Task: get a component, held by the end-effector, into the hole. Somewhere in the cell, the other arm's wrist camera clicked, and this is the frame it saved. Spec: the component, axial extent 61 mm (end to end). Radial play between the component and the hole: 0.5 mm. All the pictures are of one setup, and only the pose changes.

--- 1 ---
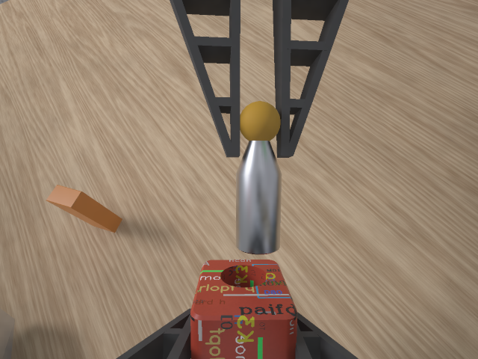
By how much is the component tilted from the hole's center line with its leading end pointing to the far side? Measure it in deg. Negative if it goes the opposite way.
0.0
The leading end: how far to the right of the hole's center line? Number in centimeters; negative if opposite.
0.59
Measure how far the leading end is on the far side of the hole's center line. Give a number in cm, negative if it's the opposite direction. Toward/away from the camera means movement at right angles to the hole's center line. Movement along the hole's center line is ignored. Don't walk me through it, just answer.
0.27
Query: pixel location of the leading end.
[257, 246]

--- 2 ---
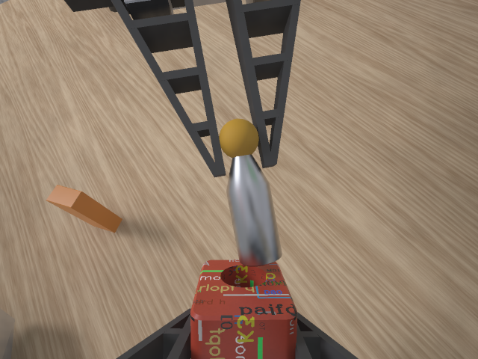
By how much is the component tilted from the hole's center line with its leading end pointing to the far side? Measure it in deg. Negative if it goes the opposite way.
-2.7
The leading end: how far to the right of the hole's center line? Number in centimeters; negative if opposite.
0.73
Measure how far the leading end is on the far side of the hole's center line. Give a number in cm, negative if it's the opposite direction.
0.36
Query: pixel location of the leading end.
[260, 257]

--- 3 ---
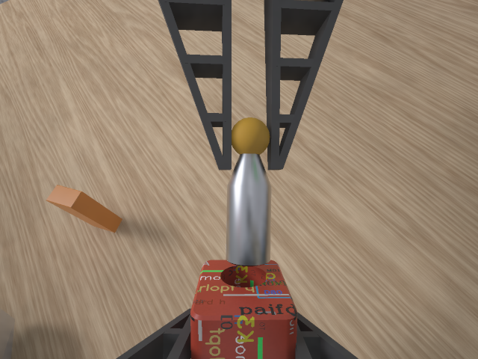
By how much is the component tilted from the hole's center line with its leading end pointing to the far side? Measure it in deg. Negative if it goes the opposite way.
-7.1
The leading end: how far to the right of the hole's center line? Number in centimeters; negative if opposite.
0.18
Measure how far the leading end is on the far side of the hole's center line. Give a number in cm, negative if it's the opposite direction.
0.10
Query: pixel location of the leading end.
[248, 259]

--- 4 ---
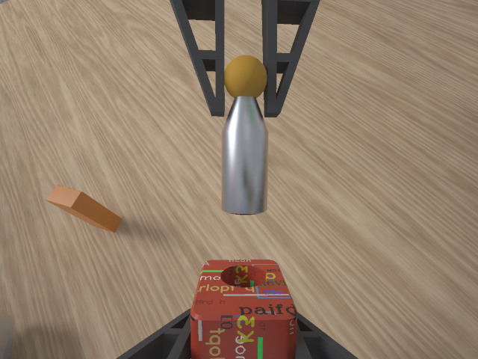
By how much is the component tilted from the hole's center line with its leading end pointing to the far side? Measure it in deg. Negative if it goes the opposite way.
0.0
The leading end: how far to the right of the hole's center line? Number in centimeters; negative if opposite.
0.00
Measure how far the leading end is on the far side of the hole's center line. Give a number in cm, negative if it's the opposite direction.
0.00
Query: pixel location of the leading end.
[244, 209]

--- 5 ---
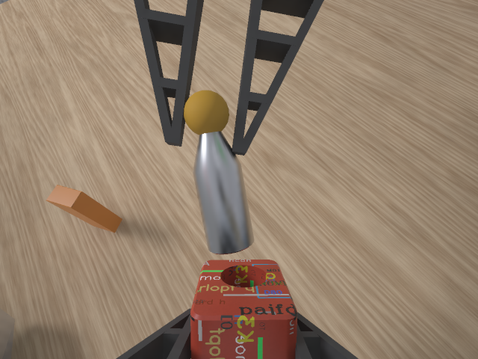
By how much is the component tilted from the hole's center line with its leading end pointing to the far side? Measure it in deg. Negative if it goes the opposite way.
1.2
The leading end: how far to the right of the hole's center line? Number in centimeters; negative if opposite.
-0.52
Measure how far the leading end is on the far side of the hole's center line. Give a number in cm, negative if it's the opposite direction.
-0.43
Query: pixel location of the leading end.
[231, 244]

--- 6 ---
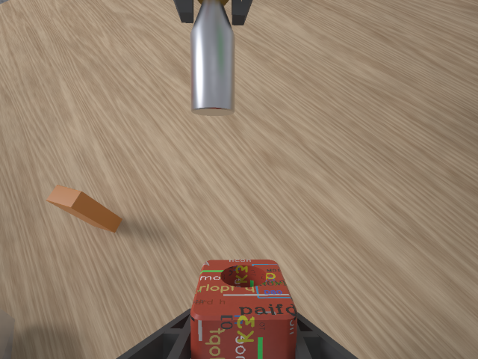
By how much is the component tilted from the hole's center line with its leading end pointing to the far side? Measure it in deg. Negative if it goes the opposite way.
-1.5
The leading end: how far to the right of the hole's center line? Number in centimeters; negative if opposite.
-1.34
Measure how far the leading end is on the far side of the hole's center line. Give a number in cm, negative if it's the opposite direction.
1.03
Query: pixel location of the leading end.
[213, 112]

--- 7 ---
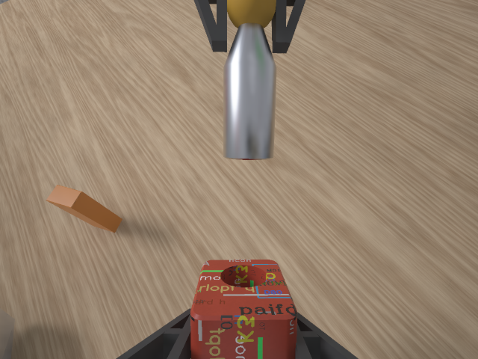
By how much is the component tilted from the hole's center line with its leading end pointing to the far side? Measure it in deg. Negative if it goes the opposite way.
3.9
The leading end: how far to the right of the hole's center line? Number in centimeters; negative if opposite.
0.14
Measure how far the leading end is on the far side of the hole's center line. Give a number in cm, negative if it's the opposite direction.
-0.75
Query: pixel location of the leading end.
[248, 157]

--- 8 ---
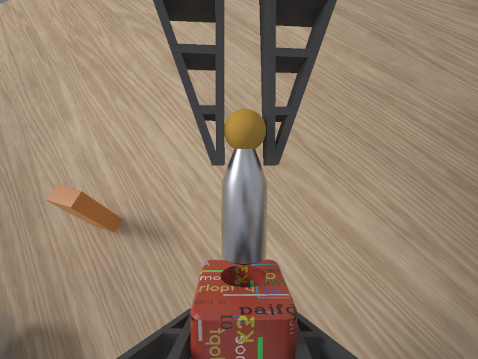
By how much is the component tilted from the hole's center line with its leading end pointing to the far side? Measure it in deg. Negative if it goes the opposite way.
-0.1
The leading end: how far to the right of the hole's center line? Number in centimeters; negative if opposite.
0.00
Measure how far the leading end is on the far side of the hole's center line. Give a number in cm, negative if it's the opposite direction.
0.04
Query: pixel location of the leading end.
[243, 255]
